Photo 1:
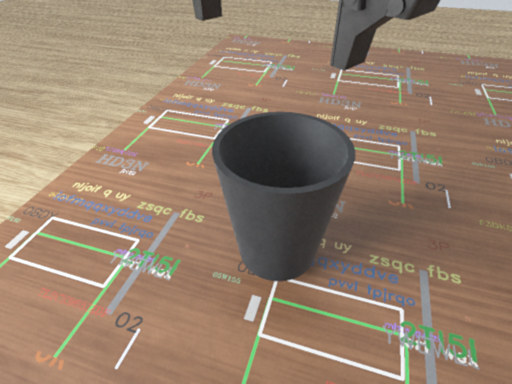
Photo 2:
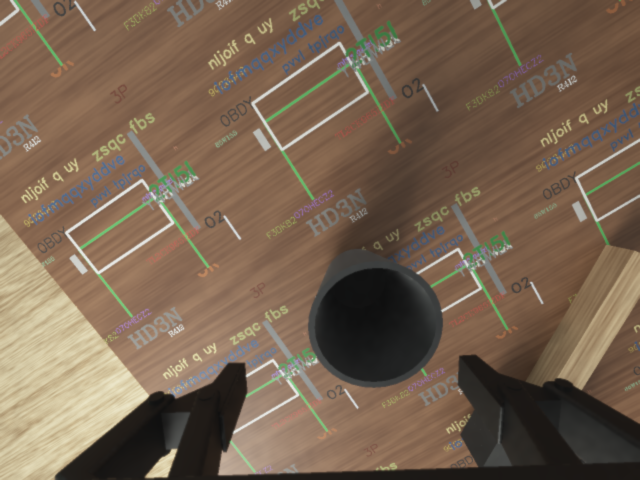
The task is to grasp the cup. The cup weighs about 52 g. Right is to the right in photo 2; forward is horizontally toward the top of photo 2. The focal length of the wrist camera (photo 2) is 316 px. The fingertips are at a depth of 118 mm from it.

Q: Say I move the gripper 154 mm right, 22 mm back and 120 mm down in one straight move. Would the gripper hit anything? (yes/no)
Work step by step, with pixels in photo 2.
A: Path of the gripper's tip: (352, 373) to (537, 306)
Height above the table: 128 mm to 8 mm
After 104 mm, a finger hits the cup at (412, 338).
Answer: yes

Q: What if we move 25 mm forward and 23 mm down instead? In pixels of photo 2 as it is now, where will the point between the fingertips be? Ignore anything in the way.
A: (347, 290)

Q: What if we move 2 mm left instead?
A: (346, 373)

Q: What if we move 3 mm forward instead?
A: (352, 365)
